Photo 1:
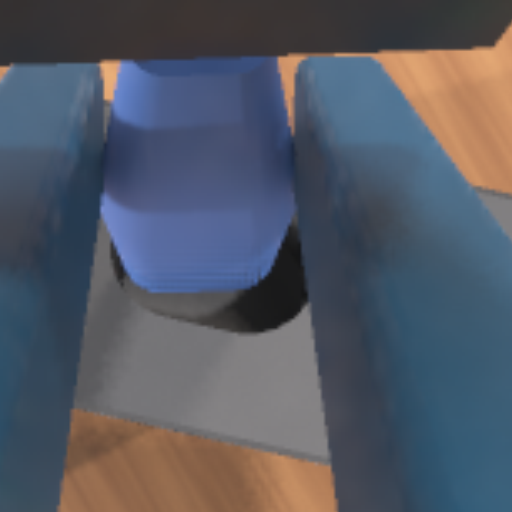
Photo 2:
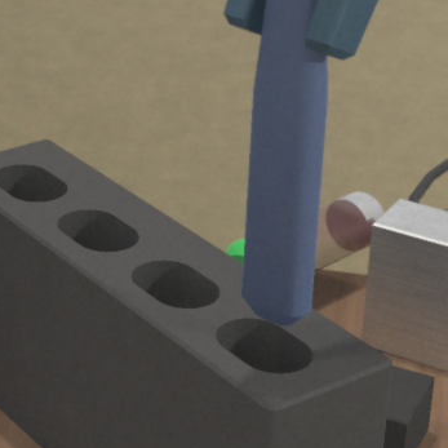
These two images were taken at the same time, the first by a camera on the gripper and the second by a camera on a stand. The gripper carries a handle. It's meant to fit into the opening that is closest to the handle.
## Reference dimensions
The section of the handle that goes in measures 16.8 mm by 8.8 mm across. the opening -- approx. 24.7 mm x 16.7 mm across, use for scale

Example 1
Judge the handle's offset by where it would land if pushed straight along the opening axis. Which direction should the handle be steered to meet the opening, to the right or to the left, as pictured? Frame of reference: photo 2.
It should be steered to the left.
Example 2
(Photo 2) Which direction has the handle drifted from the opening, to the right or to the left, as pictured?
It has drifted to the right.
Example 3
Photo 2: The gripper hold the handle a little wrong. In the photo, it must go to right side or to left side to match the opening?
Left side
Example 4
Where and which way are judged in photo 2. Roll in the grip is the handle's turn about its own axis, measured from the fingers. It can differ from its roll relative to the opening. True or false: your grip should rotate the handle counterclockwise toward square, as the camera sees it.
False
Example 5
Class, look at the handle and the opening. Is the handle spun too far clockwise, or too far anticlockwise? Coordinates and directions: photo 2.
anticlockwise
